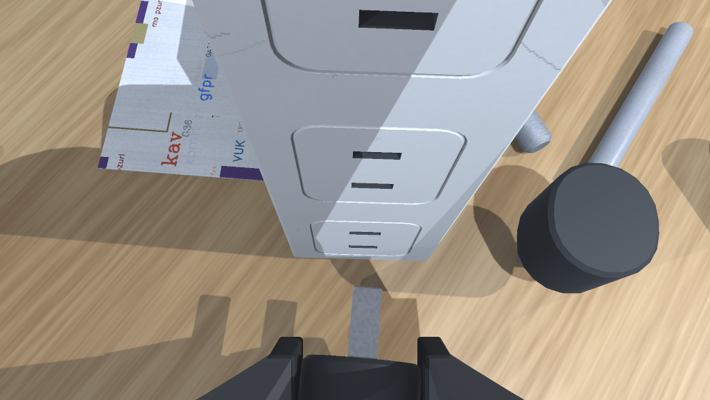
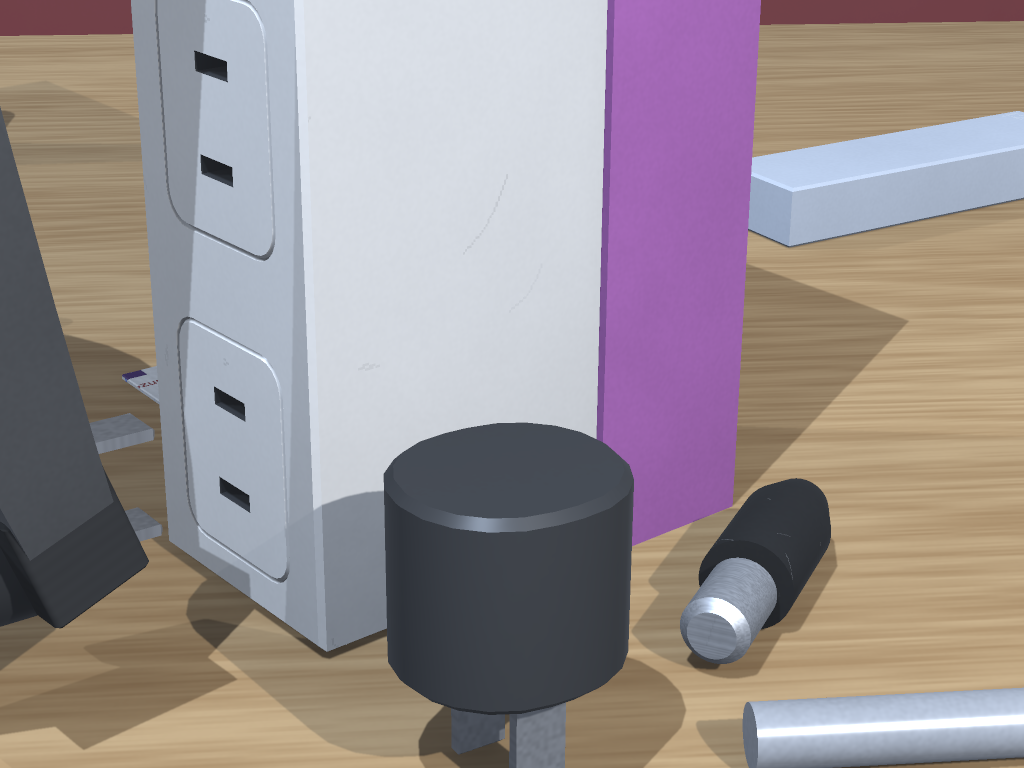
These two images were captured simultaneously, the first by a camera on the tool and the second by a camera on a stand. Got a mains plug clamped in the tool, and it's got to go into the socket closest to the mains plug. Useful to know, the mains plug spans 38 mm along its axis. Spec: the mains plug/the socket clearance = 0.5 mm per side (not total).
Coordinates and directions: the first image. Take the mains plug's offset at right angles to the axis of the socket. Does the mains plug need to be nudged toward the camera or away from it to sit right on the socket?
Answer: Away from it
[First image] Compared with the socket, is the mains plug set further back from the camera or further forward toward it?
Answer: Further forward
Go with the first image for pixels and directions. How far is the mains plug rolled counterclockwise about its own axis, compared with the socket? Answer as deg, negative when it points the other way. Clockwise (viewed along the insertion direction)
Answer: 2
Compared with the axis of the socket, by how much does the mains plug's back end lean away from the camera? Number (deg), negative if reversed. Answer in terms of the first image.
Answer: 0
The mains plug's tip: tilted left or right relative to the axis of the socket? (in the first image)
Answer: right
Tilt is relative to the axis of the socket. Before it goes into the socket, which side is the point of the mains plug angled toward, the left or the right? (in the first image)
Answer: It's angled toward the right.
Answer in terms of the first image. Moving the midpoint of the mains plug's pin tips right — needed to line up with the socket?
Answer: no
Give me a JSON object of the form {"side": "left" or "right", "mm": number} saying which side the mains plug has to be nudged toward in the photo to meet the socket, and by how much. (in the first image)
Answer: {"side": "left", "mm": 1}
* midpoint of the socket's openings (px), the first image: [363, 240]
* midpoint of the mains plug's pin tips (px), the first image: [367, 292]
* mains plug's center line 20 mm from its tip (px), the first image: [360, 382]
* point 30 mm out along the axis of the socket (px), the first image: [361, 370]
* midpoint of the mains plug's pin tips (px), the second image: [148, 473]
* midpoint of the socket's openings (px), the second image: [232, 449]
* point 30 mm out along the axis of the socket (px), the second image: [14, 516]
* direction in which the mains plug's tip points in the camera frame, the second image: [0.81, -0.22, 0.55]
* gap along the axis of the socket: 13 mm
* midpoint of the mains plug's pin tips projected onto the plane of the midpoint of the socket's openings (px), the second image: [236, 446]
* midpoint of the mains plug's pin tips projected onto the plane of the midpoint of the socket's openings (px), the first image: [368, 239]
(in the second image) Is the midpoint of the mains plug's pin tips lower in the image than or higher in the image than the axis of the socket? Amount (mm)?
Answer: 0 mm
